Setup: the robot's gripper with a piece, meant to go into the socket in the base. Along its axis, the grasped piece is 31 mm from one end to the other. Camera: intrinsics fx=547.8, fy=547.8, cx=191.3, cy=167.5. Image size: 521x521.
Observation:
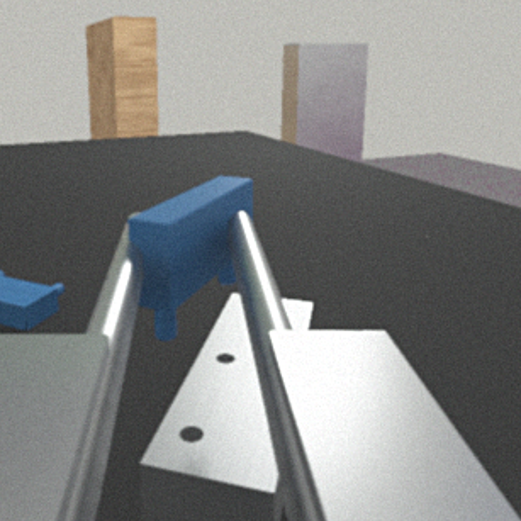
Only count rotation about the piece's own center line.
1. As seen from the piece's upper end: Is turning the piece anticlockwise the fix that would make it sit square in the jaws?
Yes
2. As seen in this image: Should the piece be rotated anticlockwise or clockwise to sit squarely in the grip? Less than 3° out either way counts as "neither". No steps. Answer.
Anticlockwise
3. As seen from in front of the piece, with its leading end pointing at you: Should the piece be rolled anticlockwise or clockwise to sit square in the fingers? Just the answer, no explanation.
Clockwise
